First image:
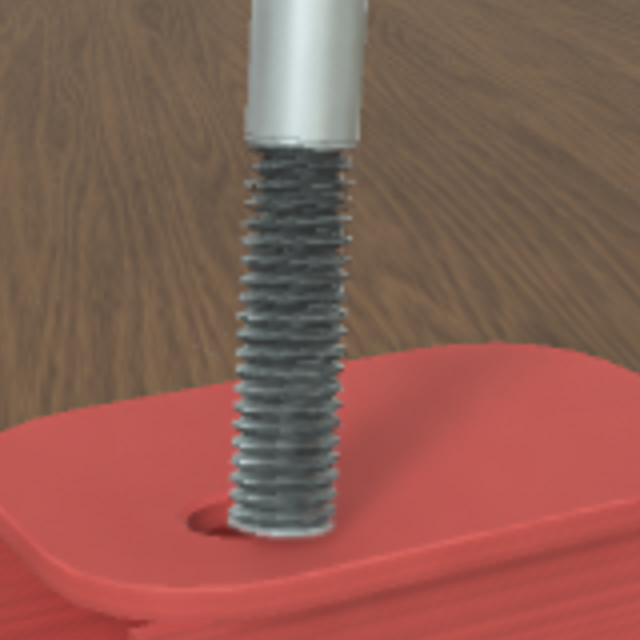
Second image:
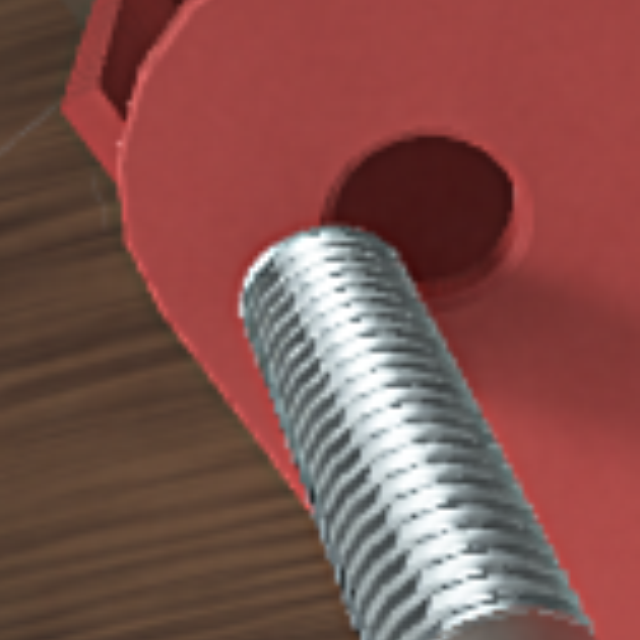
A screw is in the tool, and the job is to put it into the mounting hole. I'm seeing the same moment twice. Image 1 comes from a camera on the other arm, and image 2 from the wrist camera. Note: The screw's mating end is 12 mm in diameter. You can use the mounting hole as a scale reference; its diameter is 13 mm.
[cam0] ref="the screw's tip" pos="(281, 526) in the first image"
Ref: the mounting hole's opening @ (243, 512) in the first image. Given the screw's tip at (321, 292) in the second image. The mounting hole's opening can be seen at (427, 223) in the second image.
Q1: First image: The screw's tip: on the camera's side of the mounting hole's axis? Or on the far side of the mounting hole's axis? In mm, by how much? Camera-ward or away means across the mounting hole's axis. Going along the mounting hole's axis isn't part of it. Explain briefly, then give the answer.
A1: The first image: tip at (281, 526), mounting hole at (243, 512)
The second image: tip at (321, 292), mounting hole at (427, 223)
Let g be the gap along the axis, d the offset away from the first image's camera, and s the offset to the right in the first image
s ≈ 4.0 mm
In the first image it looks -1.7 mm out along the axis: 0.93 g + 0.37 d = -1.7
In the second image it looks -8.3 mm across the axis (right is positive): 0.98 d - 0.18 s = -8.3
Solving: g = 1.2 mm, d = -7.7 mm
=> camera's side, 7.7 mm
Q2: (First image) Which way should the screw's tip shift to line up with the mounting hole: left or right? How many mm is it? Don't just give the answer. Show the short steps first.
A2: Tip at (281, 526), mounting hole at (243, 512)
Gap along the axis ≈ 1.2 mm
Pushed straight in, it lands at (281, 536)
Its miss has a component of 36.6 px right
Scale that way ≈ 9.05 px/mm
Offset = 36.6 / 9.05 = 4.0 mm
=> left, 4.0 mm
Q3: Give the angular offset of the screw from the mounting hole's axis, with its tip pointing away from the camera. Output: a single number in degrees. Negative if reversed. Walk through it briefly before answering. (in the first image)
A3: If it were straight, the screw would be seen about 68° from end-on
It's seen about 77° from end-on
Its rear end leans 77 - 68 = 9° away from the camera, so its tip points towards the camera
=> -9
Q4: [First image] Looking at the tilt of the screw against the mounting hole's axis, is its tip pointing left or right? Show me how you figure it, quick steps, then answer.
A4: Tip at (281, 526)
50 mm back along its center line: (307, 47)
If it were straight, that would be at (257, 49)
The difference has a component of 52.1 px right
At about 10.08 px/mm, that's 52.1 / 10.08 = 5.2 mm
Its rear end leans asin(5.2 / 50) = 6° that way, so its tip points left
=> left
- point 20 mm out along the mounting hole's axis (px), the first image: (233, 340)
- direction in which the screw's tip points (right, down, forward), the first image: [-0.07, 0.96, 0.26]
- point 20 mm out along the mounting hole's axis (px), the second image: (463, 356)
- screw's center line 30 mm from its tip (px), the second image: (440, 559)
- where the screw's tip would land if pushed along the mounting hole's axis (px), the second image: (320, 285)
